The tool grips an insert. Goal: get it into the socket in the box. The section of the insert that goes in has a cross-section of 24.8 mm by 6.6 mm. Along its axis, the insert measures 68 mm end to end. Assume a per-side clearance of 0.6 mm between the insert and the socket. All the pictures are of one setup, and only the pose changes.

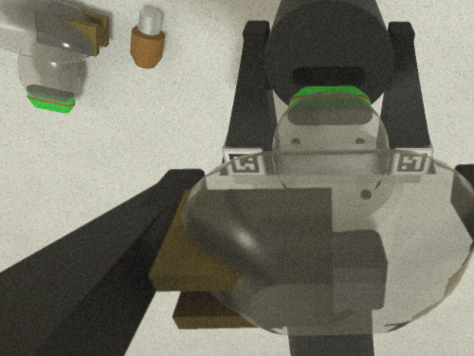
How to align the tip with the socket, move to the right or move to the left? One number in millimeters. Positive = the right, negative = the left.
0
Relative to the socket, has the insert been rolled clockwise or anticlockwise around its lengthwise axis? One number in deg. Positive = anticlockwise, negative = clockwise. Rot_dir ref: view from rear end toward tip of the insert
0
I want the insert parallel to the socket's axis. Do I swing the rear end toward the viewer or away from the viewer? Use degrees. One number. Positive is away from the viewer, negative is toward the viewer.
0
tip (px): (329, 93)

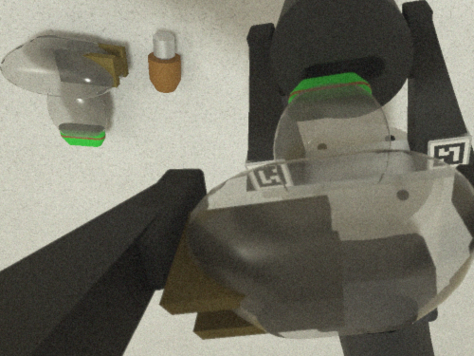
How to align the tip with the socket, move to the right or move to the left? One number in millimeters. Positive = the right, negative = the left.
5
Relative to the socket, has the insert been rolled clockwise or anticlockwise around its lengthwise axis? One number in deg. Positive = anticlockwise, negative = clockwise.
0
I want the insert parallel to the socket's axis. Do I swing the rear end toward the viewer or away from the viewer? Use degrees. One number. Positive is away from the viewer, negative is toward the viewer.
-7
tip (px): (329, 82)

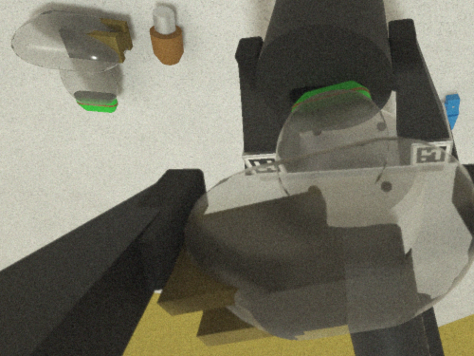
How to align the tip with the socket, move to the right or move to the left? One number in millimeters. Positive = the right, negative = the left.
-1
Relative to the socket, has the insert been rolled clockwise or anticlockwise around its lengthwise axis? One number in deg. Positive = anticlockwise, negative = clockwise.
7
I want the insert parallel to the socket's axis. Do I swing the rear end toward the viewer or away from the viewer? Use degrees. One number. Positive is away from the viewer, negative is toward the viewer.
11
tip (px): (330, 93)

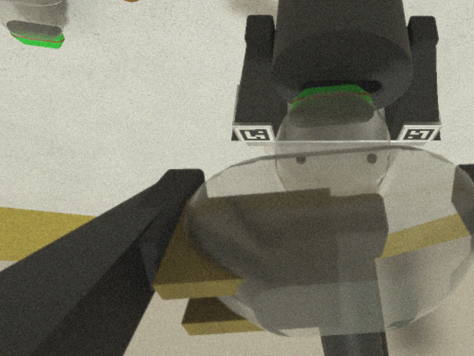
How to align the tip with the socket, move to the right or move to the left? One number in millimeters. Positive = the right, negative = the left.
3
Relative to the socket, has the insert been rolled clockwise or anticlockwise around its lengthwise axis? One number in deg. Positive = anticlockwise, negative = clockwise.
5
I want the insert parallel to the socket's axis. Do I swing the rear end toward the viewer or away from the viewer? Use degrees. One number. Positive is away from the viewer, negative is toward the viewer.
24
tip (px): (331, 93)

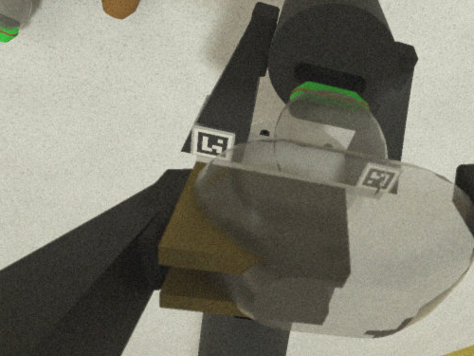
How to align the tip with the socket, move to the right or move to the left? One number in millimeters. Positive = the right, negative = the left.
0
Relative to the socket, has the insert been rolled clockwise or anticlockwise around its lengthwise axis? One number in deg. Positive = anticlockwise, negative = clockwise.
0
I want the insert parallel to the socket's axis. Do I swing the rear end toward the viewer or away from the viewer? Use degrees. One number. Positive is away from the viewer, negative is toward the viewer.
0
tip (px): (330, 93)

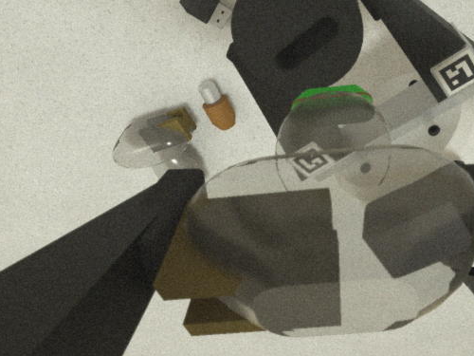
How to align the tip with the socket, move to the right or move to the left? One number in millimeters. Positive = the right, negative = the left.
-9
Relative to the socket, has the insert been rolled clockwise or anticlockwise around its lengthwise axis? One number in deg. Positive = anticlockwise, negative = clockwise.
-32
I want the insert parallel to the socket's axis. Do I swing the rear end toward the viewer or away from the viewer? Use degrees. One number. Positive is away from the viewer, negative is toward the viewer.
0
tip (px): (331, 93)

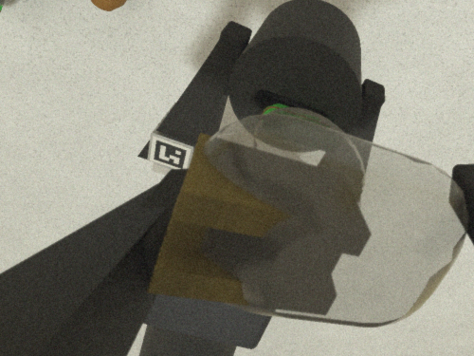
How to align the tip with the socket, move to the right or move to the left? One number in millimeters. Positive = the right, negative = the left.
-3
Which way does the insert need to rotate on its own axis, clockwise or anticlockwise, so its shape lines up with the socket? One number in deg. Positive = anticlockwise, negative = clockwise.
3
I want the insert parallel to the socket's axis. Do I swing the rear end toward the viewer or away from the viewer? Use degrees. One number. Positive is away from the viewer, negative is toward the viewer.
15
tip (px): (298, 117)

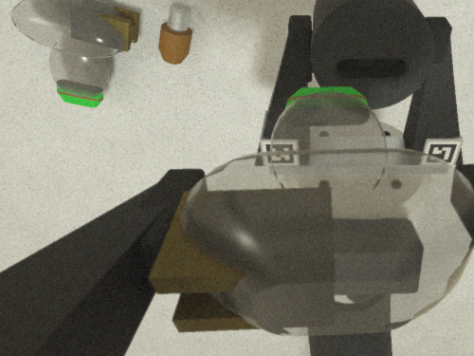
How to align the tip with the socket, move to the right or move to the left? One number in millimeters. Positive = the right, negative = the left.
16
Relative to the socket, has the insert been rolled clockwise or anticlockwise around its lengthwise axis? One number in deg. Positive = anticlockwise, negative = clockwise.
0
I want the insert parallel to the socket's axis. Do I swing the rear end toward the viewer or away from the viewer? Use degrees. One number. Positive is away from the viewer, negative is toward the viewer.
0
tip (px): (326, 93)
